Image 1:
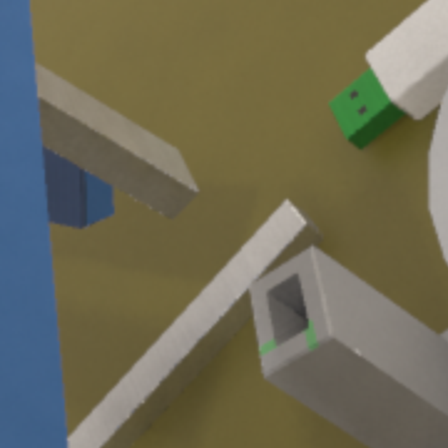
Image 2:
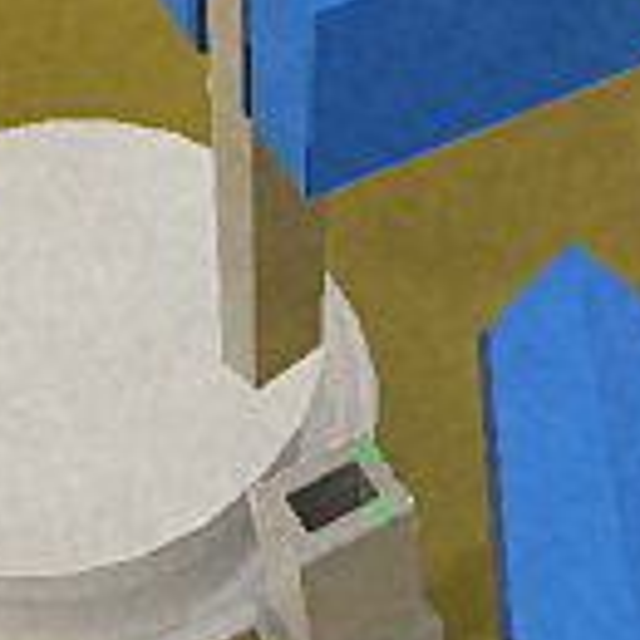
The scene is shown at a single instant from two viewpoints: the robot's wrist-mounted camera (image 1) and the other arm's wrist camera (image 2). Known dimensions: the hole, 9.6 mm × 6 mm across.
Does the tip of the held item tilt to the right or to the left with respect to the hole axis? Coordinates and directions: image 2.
left

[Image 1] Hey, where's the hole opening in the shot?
(287, 309)

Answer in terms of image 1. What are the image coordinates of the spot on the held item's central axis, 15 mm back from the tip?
(94, 136)

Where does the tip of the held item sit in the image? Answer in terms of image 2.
(271, 353)

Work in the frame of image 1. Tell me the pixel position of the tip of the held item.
(176, 185)

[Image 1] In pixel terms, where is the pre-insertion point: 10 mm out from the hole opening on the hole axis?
(237, 274)

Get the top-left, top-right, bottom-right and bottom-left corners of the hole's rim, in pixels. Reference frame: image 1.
(265, 291), (298, 271), (309, 327), (275, 347)

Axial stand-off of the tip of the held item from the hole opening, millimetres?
25.7 mm

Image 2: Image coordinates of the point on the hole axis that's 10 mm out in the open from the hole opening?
(326, 451)

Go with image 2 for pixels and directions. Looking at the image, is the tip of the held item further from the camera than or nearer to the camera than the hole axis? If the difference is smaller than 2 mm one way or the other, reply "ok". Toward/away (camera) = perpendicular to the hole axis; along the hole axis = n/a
further

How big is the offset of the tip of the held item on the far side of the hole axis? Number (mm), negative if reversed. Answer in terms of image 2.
+2.9

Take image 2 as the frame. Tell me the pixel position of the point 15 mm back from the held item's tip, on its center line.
(271, 258)

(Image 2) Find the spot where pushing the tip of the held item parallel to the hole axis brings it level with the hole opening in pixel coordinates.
(291, 480)

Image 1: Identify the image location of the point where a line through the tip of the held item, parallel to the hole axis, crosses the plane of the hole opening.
(307, 277)

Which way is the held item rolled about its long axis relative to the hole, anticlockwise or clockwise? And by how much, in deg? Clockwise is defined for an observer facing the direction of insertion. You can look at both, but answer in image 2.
13° anticlockwise

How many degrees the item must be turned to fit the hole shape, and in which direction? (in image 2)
13° clockwise

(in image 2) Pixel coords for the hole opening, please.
(332, 496)

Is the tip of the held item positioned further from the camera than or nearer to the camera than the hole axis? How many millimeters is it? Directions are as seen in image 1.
0.0 mm
